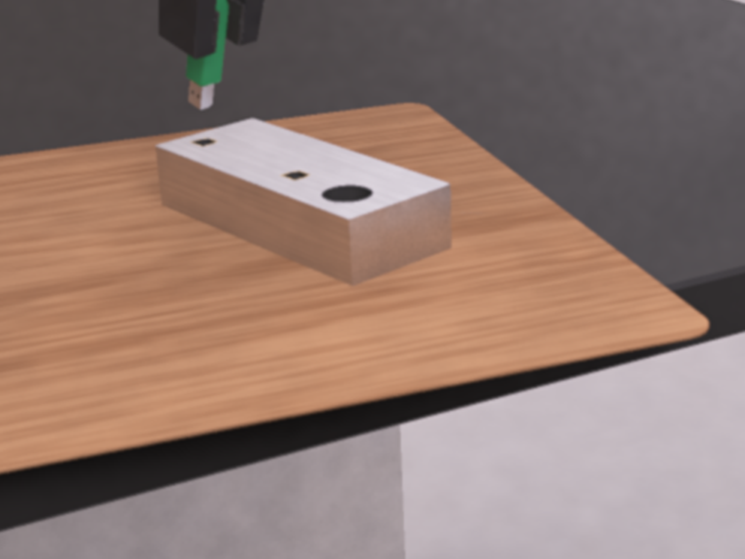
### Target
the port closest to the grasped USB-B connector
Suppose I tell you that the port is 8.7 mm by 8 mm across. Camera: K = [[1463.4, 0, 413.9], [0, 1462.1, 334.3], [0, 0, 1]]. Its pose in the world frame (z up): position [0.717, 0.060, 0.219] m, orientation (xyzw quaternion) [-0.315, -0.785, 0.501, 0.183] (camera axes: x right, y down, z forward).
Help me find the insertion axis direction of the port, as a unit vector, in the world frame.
[0.00, 0.00, -1.00]
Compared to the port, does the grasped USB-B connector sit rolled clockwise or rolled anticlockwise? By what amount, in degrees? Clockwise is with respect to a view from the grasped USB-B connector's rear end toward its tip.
Unclear from this view: somewhere between 12° clockwise and 25° anticlockwise. I'd look again from closer, or from another side.
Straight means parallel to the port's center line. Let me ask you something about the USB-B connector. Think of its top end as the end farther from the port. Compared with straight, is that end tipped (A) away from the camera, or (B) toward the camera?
B
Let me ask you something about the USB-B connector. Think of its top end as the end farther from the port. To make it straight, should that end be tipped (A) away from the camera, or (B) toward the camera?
A
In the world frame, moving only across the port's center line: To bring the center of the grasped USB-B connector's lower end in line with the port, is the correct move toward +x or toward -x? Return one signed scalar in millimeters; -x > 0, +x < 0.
0
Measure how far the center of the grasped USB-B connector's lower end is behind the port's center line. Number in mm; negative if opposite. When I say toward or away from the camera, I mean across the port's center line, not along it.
0
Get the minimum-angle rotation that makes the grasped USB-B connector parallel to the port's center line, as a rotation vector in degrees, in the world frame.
[17, 0, 0]
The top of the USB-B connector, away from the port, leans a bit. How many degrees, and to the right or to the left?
9° to the right
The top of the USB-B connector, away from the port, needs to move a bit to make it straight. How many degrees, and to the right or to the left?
9° to the left
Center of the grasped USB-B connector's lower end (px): (201, 103)
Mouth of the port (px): (204, 142)
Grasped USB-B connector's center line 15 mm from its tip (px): (203, 72)
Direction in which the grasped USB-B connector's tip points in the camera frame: [-0.17, 0.77, 0.61]
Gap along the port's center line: 17 mm
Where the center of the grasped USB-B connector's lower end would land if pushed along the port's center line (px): (204, 141)
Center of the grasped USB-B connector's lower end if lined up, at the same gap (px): (201, 103)
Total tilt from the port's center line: 17°
